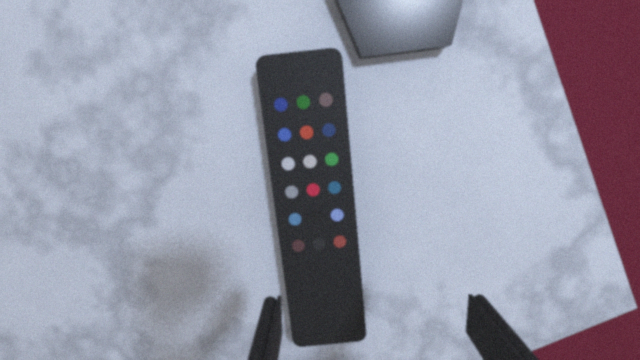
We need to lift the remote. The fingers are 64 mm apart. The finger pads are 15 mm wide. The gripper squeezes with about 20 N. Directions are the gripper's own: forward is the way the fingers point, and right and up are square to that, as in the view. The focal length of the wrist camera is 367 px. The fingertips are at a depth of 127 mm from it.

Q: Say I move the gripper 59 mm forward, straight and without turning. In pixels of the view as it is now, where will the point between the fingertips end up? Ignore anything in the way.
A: (356, 247)

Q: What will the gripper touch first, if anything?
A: Nothing

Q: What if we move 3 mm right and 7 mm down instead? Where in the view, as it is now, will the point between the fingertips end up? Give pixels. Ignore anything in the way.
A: (382, 332)

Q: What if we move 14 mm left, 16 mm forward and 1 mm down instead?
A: (332, 294)
